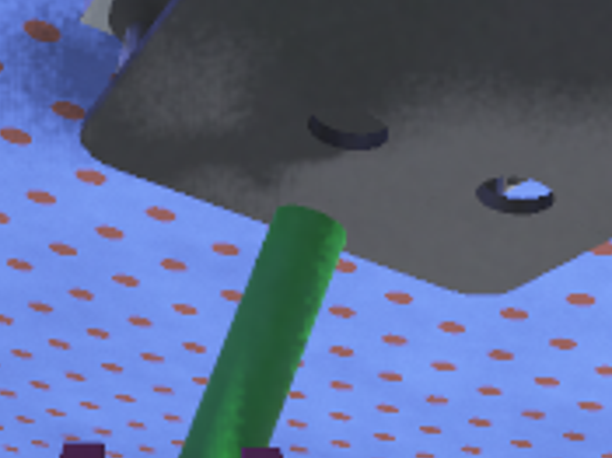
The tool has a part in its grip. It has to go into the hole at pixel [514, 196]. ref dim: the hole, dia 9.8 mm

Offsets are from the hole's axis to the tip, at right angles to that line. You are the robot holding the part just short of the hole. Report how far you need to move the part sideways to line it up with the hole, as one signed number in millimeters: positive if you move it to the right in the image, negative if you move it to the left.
+24 mm
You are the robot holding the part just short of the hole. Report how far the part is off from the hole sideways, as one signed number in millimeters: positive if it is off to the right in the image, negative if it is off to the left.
-24 mm
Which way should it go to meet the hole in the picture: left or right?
Right
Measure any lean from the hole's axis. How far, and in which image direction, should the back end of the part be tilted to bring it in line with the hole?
10° to the right
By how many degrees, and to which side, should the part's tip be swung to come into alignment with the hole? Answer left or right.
10 degrees, left
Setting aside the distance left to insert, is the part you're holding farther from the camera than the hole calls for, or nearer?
Nearer
